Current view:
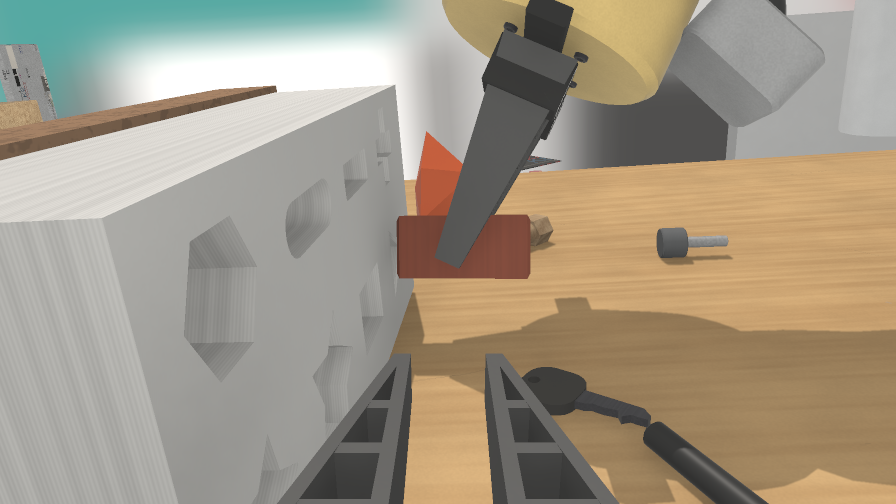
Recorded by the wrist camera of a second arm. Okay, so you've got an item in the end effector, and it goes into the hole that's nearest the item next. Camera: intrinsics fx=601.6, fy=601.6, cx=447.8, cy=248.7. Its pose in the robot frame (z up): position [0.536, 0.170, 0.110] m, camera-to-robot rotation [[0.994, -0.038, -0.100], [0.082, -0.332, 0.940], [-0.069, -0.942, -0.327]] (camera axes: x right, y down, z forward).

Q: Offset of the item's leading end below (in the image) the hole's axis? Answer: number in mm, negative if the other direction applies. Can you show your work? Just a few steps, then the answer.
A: Leading end at (399, 247), hole at (395, 257)
Gap along the axis ≈ 4.1 mm
Pushed straight in, it lands at (388, 247)
Its miss has a component of 10.4 px up in the image
Scale that way ≈ 2.6 px/mm
Offset = 10.4 / 2.6 = 4.0 mm
=> -4.0
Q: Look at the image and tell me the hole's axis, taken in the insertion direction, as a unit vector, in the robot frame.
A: [-1.00, 0.00, 0.00]
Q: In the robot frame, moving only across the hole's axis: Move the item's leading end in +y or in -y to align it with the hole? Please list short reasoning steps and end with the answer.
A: Move down in the image ≈ 4.0 mm, along [0.00, -0.33, -0.94]
Move away from the camera ≈ 12.4 mm, along [0.00, 0.94, -0.33]
y: 4.0 × -0.33 + 12.4 × 0.94 = 10.3 mm
=> +y
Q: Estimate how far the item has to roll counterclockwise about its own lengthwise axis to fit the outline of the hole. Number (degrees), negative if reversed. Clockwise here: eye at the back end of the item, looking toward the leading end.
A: 19
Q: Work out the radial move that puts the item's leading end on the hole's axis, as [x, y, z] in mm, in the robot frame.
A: [0.0, 10.4, -7.9]
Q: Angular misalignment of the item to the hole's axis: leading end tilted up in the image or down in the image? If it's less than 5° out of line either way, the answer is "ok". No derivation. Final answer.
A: ok
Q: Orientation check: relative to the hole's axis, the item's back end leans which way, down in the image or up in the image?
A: down
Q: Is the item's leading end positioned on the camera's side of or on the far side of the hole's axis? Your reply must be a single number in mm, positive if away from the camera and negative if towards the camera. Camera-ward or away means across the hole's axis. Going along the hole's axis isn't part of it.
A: -12.4
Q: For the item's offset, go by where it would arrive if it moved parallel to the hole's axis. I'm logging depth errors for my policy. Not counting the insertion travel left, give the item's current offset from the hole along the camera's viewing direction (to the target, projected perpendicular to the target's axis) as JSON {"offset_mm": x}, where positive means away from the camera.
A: {"offset_mm": -12.4}
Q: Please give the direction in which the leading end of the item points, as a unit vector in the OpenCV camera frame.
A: [-0.99, 0.00, 0.12]
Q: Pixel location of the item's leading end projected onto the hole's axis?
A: (405, 257)
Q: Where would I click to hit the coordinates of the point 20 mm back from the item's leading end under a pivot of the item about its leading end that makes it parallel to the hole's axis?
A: (453, 244)
